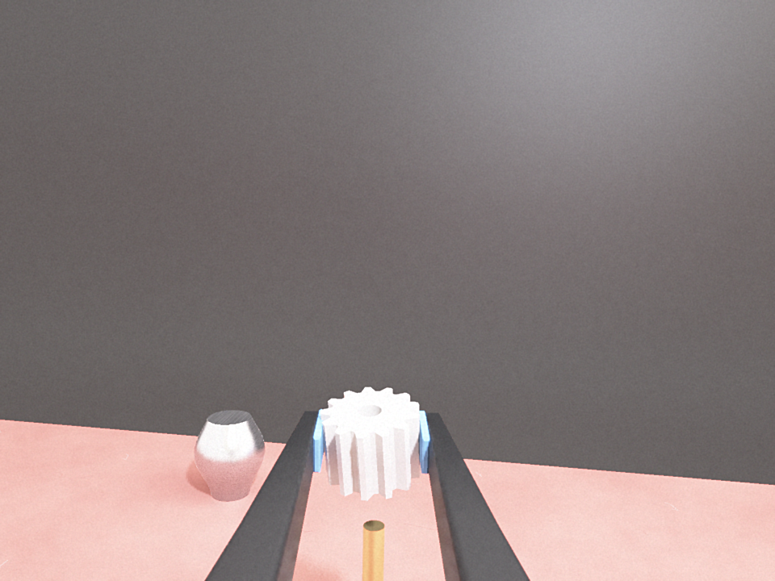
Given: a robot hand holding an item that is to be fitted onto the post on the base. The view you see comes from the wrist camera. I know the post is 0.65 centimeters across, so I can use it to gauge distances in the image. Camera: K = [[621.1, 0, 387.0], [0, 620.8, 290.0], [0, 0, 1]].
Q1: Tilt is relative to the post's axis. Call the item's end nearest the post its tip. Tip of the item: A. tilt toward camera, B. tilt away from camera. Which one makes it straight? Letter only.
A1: A
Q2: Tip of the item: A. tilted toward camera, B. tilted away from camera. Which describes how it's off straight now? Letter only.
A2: B
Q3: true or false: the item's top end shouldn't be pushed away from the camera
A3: false
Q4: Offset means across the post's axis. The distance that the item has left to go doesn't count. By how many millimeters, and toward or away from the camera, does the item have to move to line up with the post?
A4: 1.8 mm toward the camera.
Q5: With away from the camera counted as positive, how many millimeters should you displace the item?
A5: -1.8 mm
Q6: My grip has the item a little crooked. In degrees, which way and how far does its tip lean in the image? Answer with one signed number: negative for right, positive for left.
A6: -4°
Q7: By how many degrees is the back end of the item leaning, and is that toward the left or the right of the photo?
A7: 4°, toward the left.
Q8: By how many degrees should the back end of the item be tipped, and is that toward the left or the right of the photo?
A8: 4°, toward the right.
